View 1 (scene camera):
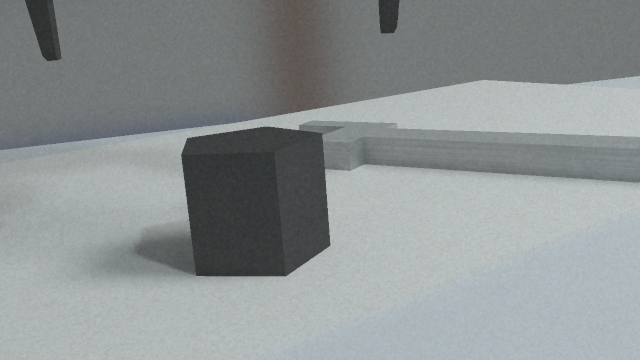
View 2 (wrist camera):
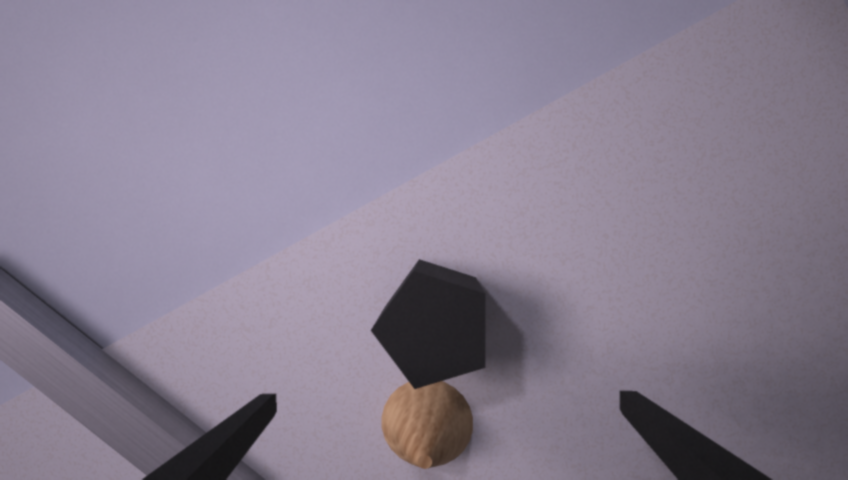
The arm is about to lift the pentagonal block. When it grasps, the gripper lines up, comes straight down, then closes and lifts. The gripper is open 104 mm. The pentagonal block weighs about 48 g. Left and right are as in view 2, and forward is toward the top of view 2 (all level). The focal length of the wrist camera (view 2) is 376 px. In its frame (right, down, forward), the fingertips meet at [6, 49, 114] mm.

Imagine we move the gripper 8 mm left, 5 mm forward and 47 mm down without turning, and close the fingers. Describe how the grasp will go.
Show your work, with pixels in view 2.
Open fingertips: [305, 336] and [548, 333]
Their height above the table: 20 mm
Way in: clear.
The fingers overlap it by 18 mm from their tips.
Width at the pads: 40 mm
Once gripped, the pads press on it about 20° from head-on.
Weight: about 48 g
Center of mass: [434, 317], 7 mm horizontally from the middle of where it's gripped
The pads can hold that.
Answer: It's held firmly, and lifts cleanly.

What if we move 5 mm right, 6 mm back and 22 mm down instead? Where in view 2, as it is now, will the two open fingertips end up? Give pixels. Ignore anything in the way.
[315, 389] and [603, 386]

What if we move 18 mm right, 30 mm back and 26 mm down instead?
[354, 444] and [633, 444]
